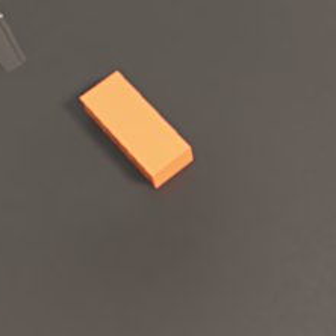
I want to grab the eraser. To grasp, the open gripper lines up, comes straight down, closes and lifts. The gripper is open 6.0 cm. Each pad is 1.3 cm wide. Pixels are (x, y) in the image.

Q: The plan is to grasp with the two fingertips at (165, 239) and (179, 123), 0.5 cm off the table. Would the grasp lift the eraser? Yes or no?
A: No
